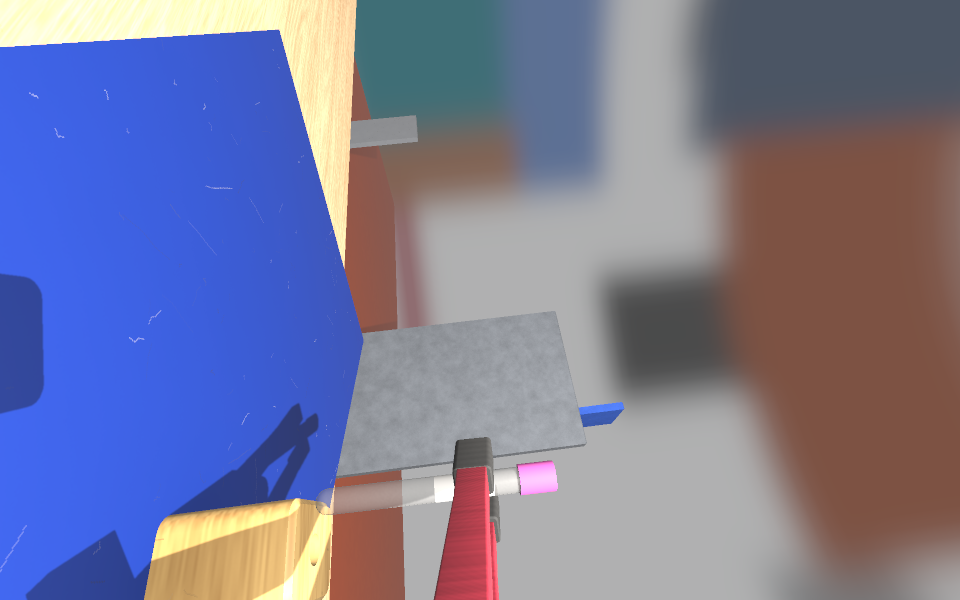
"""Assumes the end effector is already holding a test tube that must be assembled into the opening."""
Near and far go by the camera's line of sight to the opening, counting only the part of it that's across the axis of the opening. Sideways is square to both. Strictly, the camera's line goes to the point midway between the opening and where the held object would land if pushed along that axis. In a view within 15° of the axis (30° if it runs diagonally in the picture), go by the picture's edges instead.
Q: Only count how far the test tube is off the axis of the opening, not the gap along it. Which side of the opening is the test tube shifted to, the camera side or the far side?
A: The camera side, 7 mm.

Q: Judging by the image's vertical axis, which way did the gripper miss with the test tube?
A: Up

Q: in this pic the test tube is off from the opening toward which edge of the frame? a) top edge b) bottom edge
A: a
